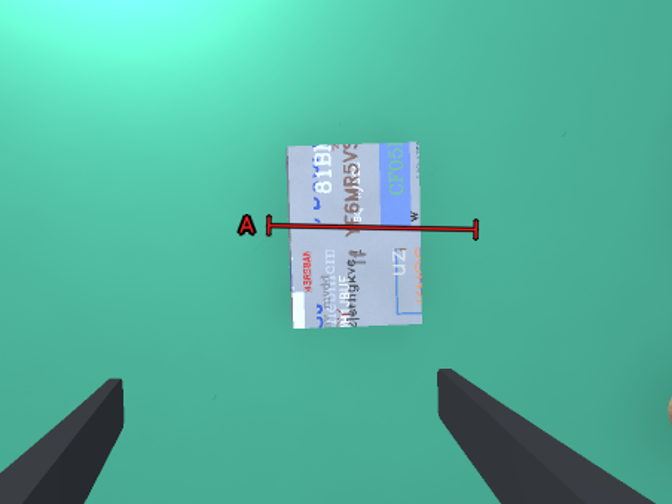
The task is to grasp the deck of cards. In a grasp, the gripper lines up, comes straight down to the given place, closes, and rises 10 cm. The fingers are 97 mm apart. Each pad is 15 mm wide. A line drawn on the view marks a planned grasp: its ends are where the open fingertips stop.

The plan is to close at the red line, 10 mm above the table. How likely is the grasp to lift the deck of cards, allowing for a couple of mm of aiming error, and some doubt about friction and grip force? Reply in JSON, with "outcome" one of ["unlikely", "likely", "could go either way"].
{"outcome": "likely"}
